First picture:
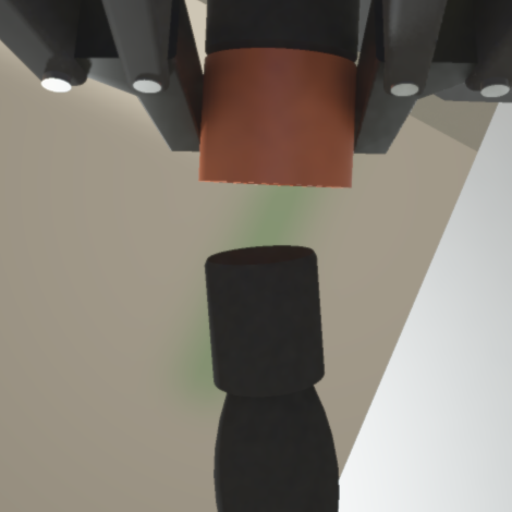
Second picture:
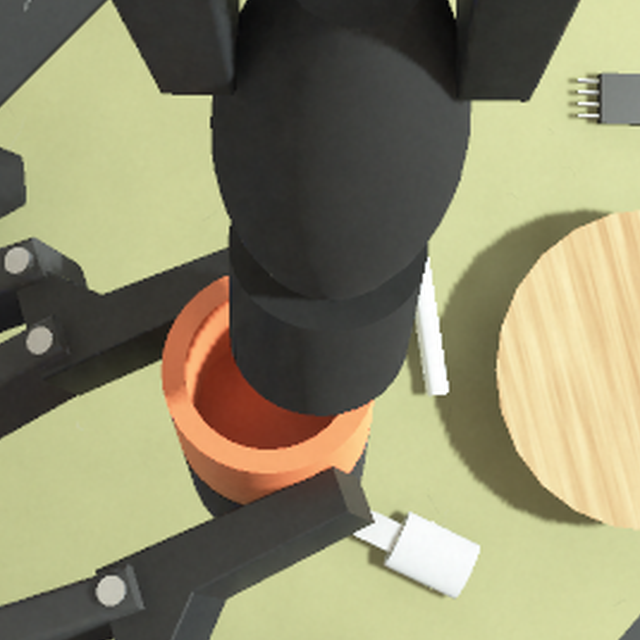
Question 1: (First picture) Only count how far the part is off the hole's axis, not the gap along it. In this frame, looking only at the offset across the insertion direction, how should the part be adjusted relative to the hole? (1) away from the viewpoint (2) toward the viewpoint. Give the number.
2
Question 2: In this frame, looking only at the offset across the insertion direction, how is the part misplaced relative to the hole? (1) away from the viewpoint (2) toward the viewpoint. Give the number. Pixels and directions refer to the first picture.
1
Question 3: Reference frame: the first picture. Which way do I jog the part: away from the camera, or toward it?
toward
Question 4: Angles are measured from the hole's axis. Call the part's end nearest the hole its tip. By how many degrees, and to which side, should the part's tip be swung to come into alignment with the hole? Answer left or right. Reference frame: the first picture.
7 degrees, right
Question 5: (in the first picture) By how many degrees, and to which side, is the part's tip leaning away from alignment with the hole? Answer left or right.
7 degrees, left
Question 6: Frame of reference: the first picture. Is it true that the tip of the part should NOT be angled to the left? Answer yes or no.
yes
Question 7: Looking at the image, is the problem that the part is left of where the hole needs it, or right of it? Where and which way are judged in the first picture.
It's left of it.
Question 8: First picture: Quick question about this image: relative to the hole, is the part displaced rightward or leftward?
It's displaced leftward.
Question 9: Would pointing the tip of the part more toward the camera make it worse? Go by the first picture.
Yes
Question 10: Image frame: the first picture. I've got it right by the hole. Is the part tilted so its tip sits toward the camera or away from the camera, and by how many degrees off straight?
Tip toward the camera, 4°
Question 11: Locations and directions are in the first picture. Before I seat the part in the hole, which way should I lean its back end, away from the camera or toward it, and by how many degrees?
Toward the camera, by 4 degrees.
